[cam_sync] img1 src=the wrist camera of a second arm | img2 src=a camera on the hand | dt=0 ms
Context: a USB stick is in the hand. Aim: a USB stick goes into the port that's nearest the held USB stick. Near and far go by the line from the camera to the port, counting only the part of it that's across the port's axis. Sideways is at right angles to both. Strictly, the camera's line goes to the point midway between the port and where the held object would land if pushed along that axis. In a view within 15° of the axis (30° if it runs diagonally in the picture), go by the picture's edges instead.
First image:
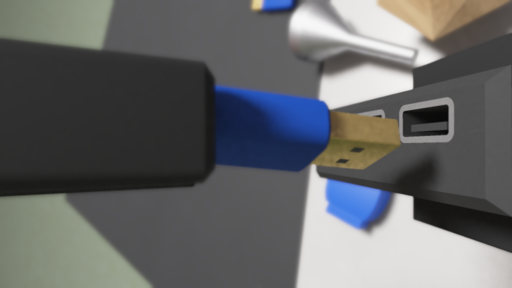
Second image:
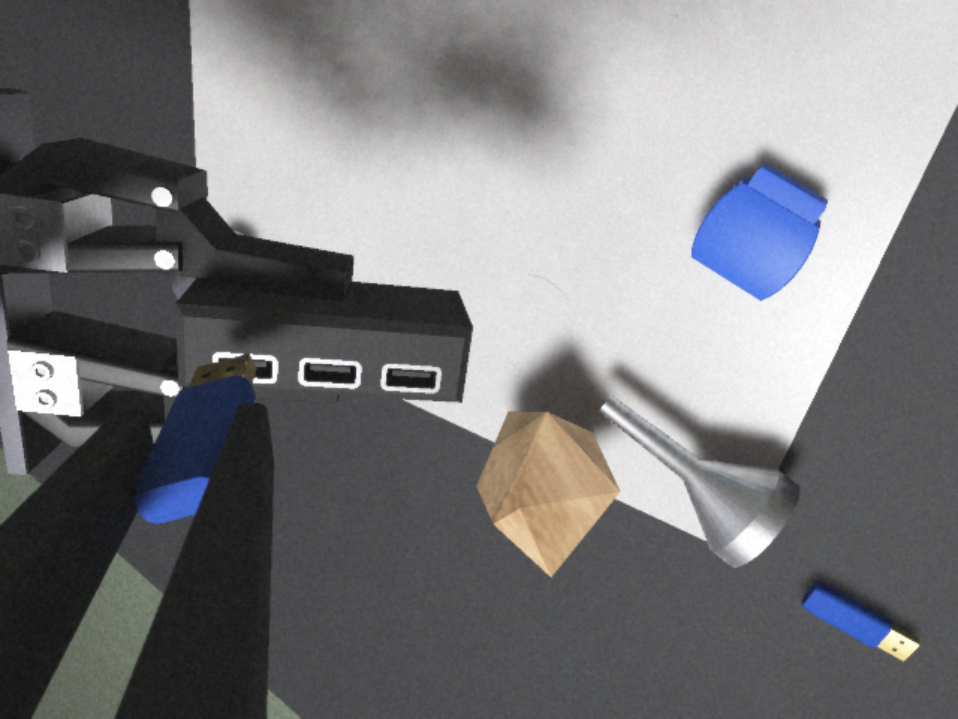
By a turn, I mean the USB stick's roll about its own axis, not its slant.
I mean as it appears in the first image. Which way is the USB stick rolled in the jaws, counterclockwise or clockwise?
counterclockwise
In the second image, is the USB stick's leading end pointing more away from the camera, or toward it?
away
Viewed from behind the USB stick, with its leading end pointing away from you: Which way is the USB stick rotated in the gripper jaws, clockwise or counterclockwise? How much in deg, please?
counterclockwise, 14.1°
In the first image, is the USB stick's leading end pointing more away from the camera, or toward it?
away
